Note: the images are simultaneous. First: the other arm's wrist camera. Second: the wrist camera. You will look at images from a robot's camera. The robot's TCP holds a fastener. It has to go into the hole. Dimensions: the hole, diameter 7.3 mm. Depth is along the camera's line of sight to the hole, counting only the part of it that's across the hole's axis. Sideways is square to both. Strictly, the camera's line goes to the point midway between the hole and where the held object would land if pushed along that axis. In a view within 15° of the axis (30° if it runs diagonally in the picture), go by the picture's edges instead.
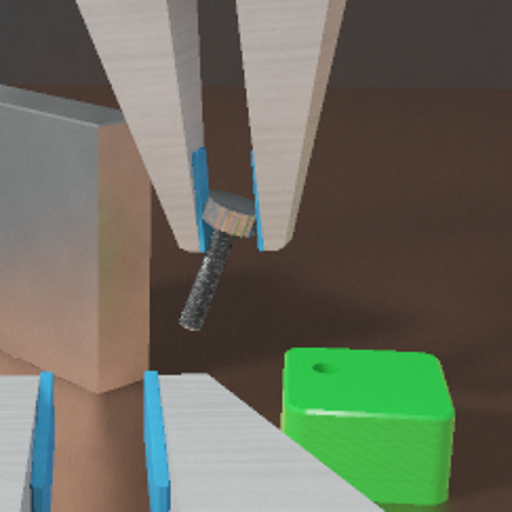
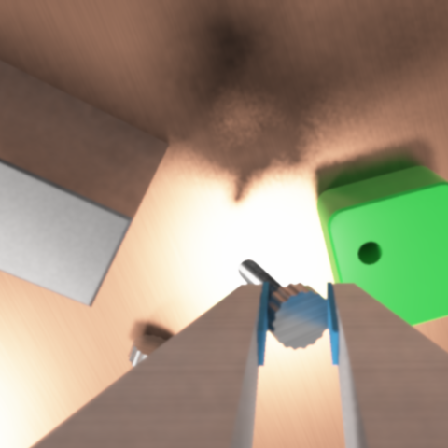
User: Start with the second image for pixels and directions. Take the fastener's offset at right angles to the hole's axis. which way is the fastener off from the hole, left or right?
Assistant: left
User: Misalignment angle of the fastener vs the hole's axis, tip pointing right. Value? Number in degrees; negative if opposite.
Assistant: -17
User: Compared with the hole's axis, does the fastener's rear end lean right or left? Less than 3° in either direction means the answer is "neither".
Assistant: right
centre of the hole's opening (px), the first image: (326, 368)
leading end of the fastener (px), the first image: (190, 325)
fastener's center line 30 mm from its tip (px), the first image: (228, 221)
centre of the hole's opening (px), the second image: (369, 253)
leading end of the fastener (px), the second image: (247, 268)
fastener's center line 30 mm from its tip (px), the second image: (293, 311)
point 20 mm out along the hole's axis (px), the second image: (387, 279)
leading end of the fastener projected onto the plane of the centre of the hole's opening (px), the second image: (246, 259)
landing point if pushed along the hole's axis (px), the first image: (189, 350)
